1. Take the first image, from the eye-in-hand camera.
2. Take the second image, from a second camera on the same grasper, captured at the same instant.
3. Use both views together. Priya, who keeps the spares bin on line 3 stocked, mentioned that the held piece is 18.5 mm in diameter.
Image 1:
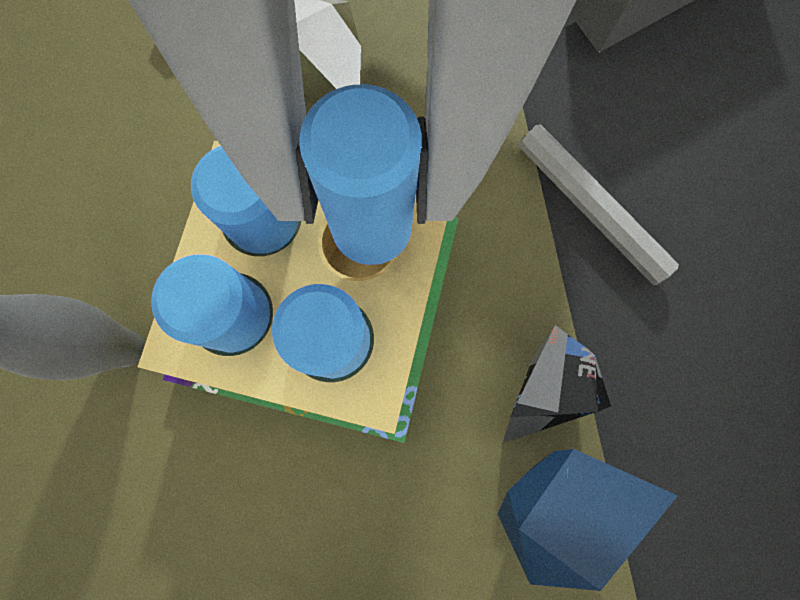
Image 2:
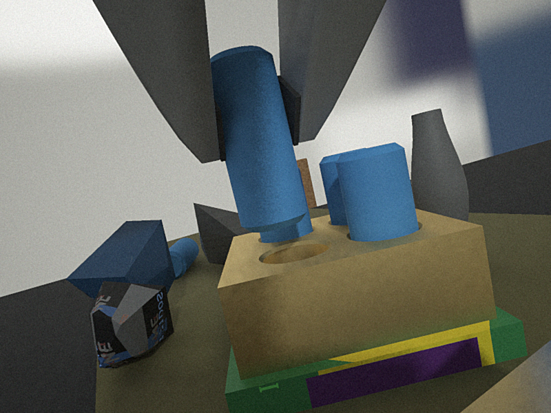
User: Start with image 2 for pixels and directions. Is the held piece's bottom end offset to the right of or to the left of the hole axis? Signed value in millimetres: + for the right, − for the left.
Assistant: -3.5

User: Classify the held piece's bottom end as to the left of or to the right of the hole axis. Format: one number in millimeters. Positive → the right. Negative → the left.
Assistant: -3.5

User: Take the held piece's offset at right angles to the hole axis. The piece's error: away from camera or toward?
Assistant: Toward the camera.

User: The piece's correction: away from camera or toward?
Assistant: Away from the camera.

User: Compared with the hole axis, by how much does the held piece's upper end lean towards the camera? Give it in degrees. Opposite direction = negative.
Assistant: 0
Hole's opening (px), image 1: (358, 240)
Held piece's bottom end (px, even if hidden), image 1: (371, 228)
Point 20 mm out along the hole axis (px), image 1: (351, 213)
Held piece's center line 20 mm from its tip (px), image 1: (367, 196)
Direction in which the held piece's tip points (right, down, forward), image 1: [-0.01, 0.18, 0.98]
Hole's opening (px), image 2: (294, 250)
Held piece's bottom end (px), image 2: (275, 224)
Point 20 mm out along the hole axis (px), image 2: (279, 180)
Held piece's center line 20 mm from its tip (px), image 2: (258, 152)
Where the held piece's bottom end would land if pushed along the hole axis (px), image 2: (282, 254)
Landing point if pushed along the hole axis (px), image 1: (373, 239)

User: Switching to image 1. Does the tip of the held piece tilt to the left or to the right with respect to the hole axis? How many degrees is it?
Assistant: Left, 1 degree
